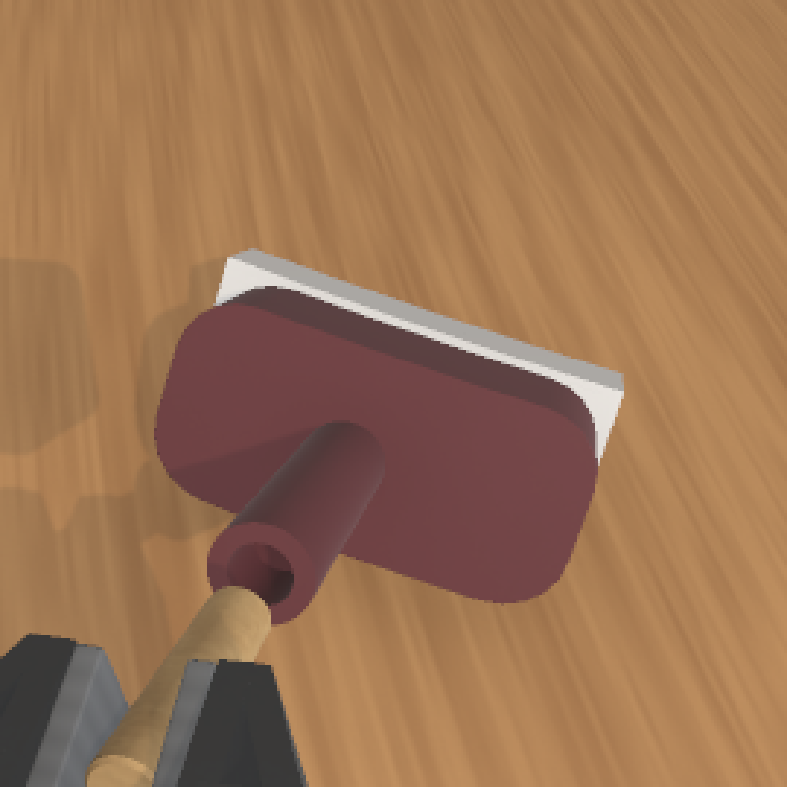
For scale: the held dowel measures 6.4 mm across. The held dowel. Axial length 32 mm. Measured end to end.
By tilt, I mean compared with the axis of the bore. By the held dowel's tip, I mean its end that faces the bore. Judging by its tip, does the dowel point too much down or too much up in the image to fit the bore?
up
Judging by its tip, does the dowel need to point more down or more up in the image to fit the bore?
down
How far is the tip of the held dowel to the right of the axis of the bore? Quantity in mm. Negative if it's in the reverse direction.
0.7
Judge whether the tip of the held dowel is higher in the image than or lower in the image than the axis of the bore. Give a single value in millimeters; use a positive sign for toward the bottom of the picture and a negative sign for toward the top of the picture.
0.0
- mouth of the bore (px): (260,574)
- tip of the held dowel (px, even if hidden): (239,614)
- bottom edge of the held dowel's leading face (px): (241,640)
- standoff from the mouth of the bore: 10.7 mm
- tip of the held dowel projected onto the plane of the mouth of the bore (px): (267,575)
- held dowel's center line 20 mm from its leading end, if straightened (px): (171,707)
